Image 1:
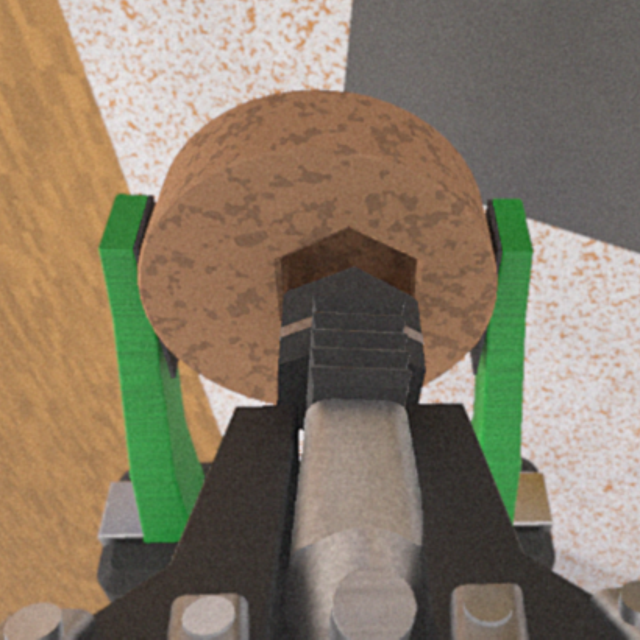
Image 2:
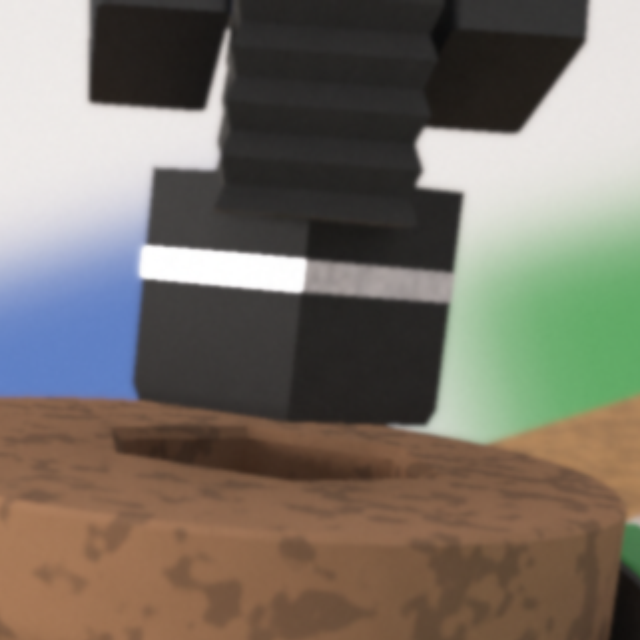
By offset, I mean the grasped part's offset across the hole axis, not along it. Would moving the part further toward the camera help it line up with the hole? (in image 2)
No
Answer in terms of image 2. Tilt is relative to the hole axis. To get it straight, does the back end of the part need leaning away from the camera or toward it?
Toward the camera
